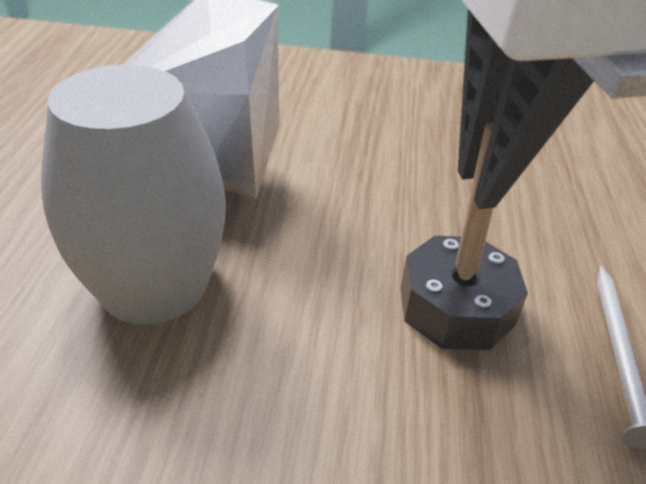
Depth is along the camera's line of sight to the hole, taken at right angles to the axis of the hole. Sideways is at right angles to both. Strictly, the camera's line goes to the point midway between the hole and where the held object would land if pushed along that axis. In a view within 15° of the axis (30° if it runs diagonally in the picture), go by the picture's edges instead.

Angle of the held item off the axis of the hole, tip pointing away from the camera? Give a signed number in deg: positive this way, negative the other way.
-4.3
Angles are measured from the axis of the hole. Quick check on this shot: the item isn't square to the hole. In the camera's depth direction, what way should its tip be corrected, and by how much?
Away from the camera, 4.3°
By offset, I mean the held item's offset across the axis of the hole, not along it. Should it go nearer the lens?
No
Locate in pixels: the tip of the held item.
(464, 276)
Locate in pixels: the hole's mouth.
(466, 275)
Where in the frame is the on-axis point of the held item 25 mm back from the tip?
(477, 219)
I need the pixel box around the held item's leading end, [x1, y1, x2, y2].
[459, 272, 470, 279]
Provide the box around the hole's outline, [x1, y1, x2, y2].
[453, 267, 478, 284]
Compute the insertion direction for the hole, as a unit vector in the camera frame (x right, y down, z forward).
[-0.05, 0.75, 0.66]
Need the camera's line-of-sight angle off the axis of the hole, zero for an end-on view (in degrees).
47.6°
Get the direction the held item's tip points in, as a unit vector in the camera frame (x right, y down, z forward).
[-0.04, 0.80, 0.60]
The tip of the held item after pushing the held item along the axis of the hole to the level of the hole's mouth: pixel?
(463, 281)
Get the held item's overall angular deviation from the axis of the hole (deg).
4.9°
